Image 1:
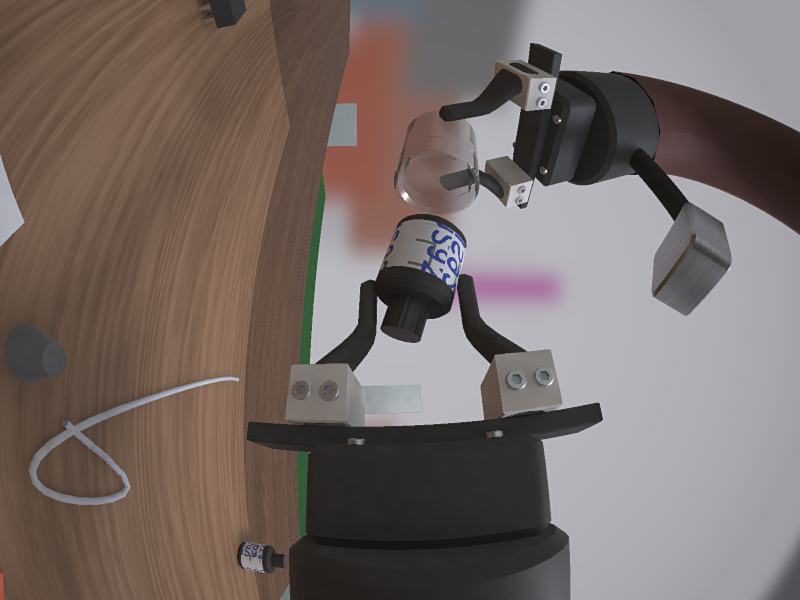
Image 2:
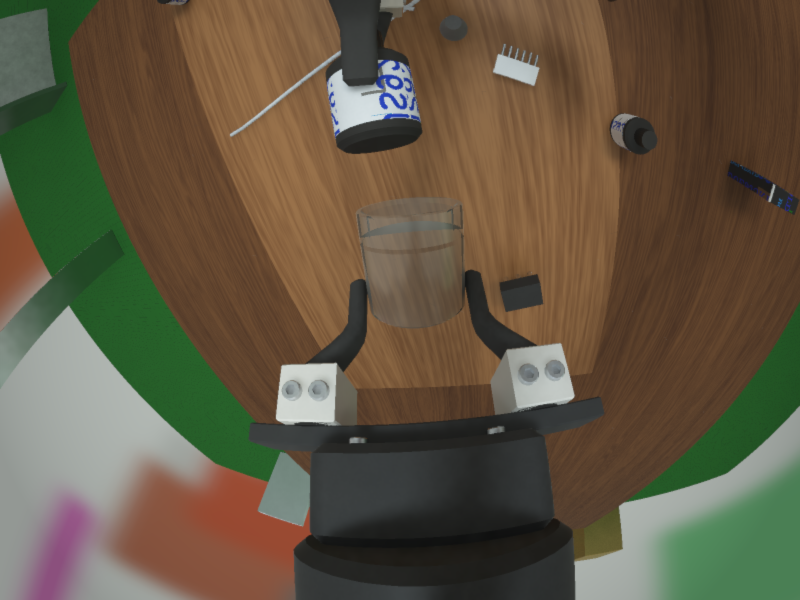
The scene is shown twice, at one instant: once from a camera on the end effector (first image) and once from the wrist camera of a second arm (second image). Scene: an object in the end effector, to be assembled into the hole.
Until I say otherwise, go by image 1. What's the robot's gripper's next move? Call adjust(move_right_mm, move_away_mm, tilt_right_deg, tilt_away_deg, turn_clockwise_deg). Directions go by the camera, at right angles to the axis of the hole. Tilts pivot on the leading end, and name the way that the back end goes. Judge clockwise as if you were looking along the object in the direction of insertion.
adjust(-0.3, -7.3, 9, -5, 0)
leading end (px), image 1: (432, 234)
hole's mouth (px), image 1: (436, 186)
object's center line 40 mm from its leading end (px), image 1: (402, 326)
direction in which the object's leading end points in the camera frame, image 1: [0.30, -0.87, 0.39]
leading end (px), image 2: (380, 144)
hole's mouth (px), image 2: (408, 205)
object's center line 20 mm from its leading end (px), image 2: (371, 91)
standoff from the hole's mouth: 21.8 mm
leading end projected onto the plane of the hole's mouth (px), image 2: (387, 207)
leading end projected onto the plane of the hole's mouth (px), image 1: (435, 198)

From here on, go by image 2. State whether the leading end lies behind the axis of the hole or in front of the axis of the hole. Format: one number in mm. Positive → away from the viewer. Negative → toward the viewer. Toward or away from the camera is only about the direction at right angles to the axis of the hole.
0.5
